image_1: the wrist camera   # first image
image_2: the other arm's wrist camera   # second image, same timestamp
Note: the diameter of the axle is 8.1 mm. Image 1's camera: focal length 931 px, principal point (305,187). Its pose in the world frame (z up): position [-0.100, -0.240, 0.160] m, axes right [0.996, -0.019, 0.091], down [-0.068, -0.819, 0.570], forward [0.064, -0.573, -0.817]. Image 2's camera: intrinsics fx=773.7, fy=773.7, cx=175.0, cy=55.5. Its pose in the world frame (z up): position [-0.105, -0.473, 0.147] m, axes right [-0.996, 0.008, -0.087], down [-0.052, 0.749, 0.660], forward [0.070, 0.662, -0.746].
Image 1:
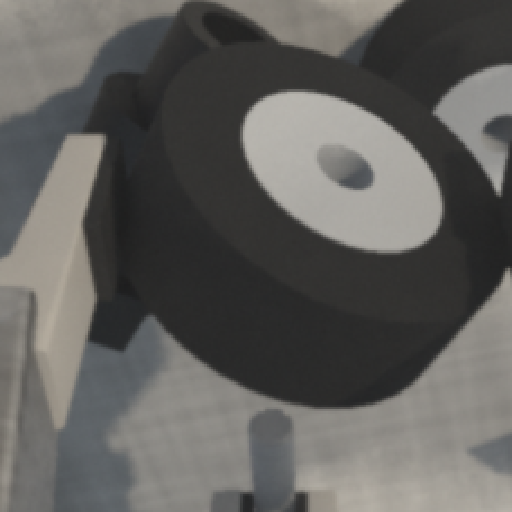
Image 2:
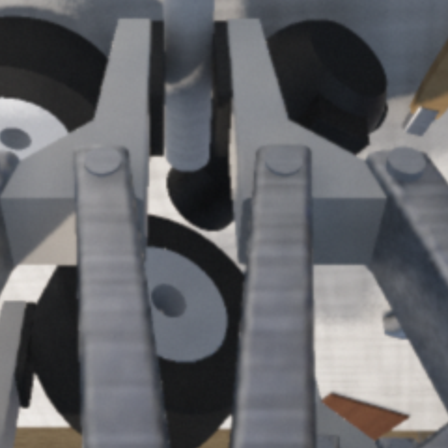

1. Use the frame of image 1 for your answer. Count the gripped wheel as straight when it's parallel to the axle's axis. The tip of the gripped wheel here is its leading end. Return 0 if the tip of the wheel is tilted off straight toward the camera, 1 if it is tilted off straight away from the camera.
1
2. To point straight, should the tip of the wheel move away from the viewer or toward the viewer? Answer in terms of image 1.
toward
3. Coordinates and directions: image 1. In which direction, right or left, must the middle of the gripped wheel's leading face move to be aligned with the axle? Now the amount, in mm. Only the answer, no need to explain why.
left, 3.5 mm
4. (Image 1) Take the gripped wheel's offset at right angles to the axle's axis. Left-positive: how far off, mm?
-3.5 mm
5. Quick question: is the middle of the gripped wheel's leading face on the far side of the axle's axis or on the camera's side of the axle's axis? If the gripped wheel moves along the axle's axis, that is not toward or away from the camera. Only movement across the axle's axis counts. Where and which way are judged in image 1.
camera's side
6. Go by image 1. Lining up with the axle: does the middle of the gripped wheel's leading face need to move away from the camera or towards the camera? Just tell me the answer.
away
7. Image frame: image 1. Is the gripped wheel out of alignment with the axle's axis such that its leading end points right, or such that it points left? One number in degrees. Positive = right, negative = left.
-24.7
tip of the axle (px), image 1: (270,425)
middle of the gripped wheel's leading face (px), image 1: (286,259)
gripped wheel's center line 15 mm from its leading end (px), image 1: (331,188)
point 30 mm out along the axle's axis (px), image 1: (264,306)
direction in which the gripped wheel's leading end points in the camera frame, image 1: [-0.41, 0.68, 0.61]
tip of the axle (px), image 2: (187,158)
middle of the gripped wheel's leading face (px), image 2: (168,300)
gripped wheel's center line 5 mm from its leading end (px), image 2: (159,314)
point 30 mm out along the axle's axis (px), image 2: (185,262)
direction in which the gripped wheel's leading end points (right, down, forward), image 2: [0.42, -0.75, -0.51]
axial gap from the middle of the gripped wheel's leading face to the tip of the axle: 41.0 mm
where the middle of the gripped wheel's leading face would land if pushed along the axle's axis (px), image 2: (167,162)
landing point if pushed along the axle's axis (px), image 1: (291,431)
